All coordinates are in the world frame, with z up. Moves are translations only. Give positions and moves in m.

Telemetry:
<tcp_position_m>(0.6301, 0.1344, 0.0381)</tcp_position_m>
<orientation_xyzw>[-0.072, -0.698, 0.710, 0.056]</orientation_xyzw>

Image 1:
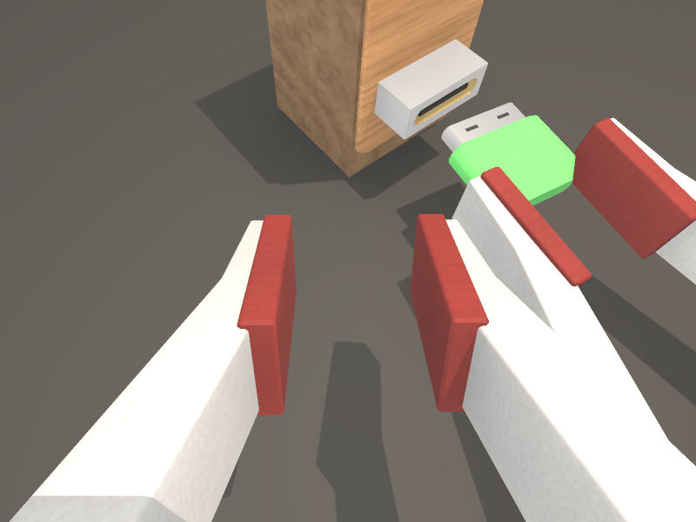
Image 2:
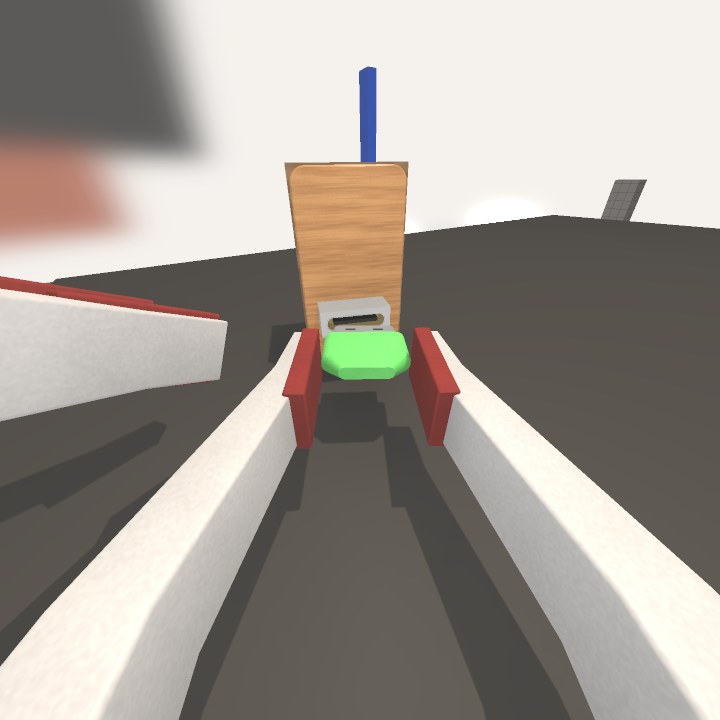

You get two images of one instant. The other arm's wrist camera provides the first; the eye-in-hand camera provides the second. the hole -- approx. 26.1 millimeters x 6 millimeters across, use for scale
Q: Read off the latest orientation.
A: [-0.072, -0.698, 0.710, 0.056]

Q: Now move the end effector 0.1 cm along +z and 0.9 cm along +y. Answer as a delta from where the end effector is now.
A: (0.0000, 0.0090, 0.0010)
